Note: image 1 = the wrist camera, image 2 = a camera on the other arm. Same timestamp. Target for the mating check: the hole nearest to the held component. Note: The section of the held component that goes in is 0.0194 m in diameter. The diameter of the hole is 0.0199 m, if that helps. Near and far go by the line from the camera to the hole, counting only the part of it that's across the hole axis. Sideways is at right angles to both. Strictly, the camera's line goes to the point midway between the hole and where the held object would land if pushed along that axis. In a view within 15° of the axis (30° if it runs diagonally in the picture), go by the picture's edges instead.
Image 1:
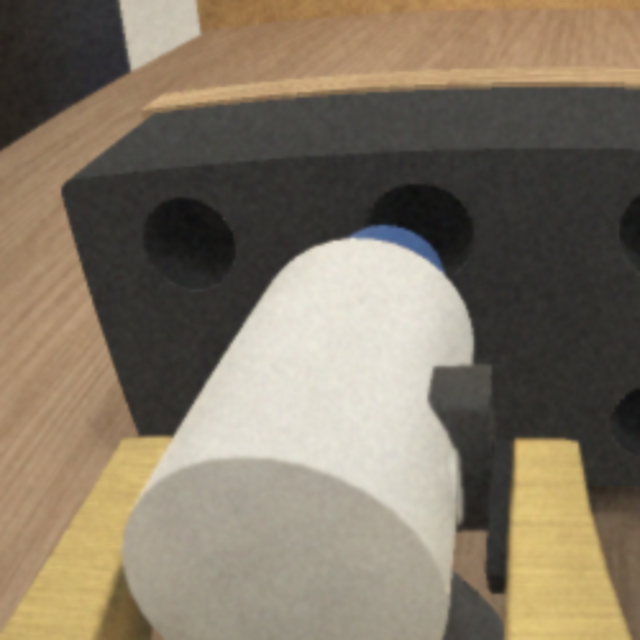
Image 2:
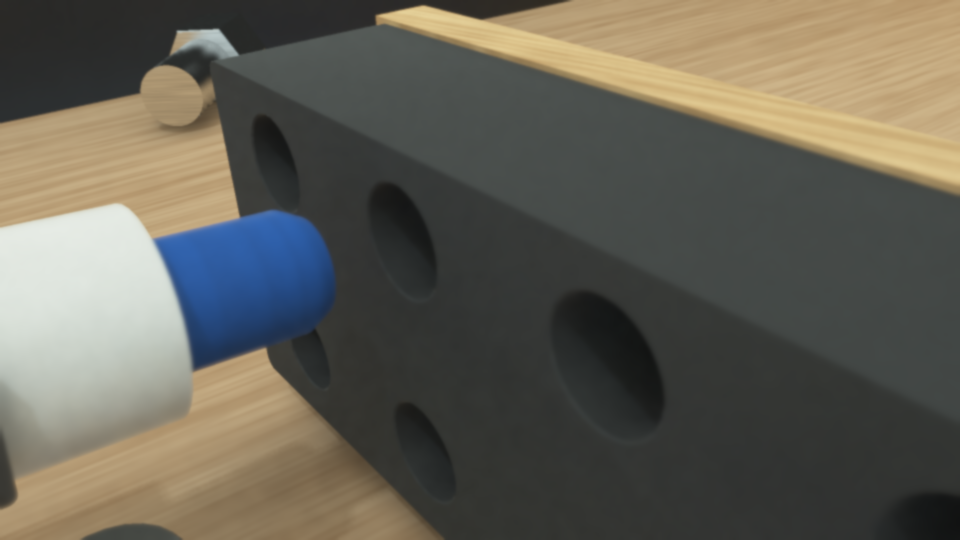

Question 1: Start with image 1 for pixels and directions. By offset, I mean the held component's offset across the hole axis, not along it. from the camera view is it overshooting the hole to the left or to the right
to the left
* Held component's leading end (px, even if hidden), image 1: (389, 273)
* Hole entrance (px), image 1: (419, 235)
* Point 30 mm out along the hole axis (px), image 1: (390, 319)
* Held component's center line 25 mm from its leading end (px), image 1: (364, 341)
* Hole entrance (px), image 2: (400, 242)
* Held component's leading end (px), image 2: (309, 266)
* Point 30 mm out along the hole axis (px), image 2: (223, 308)
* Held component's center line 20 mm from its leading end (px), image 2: (183, 302)
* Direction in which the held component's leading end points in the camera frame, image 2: [0.77, -0.26, 0.58]
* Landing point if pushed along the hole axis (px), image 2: (391, 236)
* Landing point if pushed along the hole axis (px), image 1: (403, 235)
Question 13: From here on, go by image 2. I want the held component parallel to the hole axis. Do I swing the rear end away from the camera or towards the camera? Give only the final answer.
Away
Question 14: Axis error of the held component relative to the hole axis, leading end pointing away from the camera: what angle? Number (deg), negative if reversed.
5
